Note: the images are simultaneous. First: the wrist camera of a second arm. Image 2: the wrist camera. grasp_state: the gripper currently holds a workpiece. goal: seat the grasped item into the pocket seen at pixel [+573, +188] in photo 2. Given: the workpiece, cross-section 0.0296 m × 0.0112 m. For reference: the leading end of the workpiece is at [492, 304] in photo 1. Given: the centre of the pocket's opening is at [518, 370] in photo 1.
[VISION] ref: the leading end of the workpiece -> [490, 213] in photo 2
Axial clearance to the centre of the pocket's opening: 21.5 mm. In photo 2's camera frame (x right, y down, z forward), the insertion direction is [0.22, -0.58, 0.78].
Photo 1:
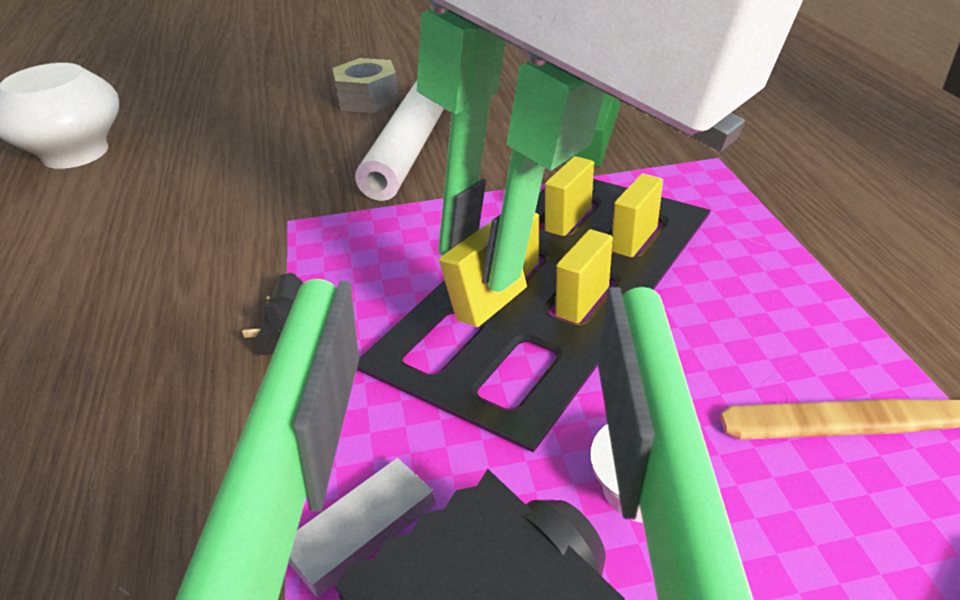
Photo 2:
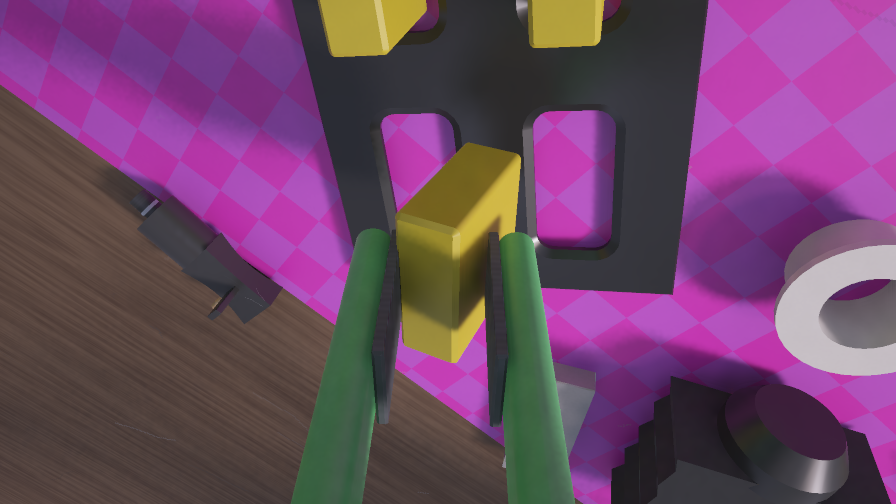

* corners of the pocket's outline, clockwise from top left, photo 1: [522, 335], [561, 350], [513, 409], [472, 391]
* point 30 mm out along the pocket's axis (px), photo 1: [516, 309]
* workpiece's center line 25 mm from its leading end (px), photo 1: [477, 246]
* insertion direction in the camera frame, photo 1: [0.05, 0.77, 0.64]
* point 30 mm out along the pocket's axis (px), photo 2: [562, 268]
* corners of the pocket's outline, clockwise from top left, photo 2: [531, 114], [616, 112], [610, 254], [536, 251]
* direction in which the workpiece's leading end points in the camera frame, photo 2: [0.44, -0.55, 0.71]
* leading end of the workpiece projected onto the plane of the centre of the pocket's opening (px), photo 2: [506, 162]
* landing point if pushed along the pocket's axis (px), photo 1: [494, 346]

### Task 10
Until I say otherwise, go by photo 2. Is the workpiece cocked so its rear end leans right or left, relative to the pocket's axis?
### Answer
left

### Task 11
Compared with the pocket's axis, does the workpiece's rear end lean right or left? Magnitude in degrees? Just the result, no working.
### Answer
left, 13 degrees

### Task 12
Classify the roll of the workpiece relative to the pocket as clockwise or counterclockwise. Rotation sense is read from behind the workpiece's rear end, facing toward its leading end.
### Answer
clockwise

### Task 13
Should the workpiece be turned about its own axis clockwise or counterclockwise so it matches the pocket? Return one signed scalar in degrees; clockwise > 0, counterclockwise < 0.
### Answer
-7

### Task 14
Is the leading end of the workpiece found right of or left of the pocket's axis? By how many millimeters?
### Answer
left, 16 mm

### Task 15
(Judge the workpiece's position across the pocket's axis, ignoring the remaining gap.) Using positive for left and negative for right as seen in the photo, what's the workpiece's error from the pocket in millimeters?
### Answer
+16 mm

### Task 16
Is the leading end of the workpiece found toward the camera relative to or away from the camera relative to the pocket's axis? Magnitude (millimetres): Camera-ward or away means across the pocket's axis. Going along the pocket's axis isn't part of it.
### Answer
toward, 3 mm

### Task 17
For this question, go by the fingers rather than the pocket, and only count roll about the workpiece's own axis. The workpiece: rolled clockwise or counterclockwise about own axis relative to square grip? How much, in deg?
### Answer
counterclockwise, 1 degree

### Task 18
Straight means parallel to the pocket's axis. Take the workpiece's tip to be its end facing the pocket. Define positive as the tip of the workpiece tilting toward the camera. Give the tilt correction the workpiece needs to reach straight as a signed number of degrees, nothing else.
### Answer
-2

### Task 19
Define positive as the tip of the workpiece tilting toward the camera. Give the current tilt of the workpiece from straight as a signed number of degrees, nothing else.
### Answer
2

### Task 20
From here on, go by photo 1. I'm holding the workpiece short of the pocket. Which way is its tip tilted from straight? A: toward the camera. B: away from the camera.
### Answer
A

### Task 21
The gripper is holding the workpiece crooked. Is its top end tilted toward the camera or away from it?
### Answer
away

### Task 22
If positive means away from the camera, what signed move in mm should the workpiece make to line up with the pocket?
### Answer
-14 mm
